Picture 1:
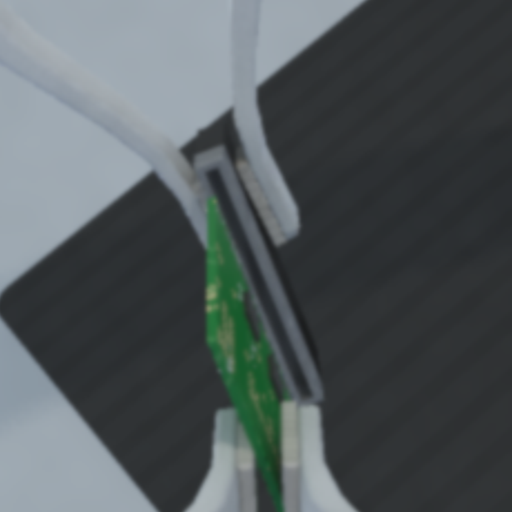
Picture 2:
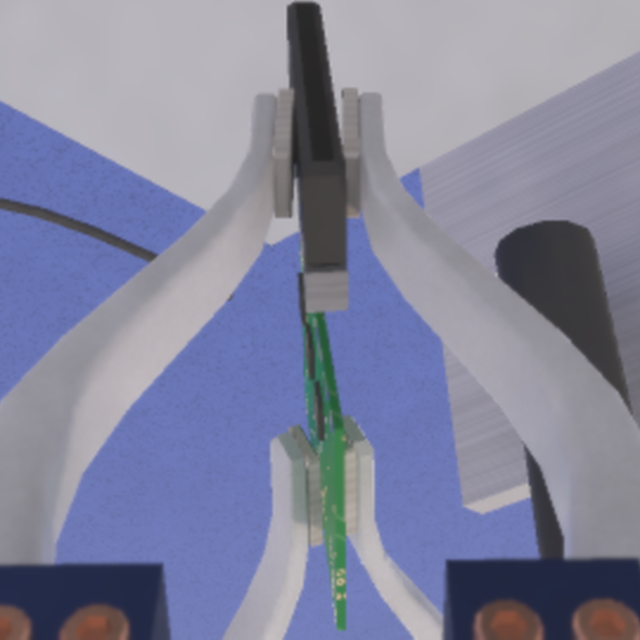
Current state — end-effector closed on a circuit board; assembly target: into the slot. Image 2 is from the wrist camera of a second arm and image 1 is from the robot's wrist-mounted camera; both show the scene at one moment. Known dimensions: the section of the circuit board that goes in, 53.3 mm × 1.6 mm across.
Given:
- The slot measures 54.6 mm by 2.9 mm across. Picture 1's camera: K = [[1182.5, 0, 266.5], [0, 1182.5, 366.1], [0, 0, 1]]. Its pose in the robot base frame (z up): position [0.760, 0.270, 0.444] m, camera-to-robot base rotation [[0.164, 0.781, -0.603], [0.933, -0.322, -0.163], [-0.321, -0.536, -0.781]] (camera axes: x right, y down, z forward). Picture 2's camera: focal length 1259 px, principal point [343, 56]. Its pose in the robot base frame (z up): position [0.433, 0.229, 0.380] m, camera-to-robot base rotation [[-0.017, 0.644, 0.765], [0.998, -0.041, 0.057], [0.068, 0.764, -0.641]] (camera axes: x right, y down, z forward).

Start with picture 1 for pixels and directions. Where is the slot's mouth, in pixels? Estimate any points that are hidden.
[262, 290]
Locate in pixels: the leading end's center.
[258, 321]
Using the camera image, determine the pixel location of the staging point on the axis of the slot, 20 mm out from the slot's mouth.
[263, 337]
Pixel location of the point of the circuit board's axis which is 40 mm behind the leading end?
[267, 452]
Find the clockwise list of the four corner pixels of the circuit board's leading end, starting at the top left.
[207, 201], [216, 199], [302, 426], [294, 428]
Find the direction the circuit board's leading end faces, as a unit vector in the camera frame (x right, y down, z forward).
[-0.04, -0.55, 0.83]
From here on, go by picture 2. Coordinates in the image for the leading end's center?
[319, 309]
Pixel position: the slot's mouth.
[315, 203]
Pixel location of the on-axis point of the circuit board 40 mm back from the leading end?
[322, 477]
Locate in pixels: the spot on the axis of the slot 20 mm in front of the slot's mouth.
[318, 304]
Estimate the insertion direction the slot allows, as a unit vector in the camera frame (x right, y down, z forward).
[-0.01, -0.90, -0.43]
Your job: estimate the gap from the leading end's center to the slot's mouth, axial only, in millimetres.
19 mm
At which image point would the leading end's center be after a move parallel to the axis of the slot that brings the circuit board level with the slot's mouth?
[316, 213]
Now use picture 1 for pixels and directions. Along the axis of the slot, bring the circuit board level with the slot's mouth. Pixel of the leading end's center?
[257, 278]
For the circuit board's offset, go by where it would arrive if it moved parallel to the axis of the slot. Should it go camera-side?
No.
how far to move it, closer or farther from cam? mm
farther, 3 mm
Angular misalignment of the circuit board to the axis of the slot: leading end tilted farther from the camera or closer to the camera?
Closer
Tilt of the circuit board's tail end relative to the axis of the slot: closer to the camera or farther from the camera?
Farther
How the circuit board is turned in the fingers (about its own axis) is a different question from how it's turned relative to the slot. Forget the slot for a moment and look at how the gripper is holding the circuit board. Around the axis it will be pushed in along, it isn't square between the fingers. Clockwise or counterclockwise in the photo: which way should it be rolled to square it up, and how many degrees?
clockwise, 15 degrees
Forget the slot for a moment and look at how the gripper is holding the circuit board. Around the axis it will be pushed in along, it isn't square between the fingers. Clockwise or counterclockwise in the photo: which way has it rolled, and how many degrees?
counterclockwise, 15 degrees
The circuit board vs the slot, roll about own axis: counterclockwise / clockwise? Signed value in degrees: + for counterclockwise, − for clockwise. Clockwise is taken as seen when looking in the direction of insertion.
-3
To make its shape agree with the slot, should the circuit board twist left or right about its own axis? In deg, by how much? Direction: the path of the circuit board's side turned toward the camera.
Left, 3°
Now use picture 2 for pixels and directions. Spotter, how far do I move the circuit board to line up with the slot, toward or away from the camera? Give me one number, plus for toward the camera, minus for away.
-3 mm
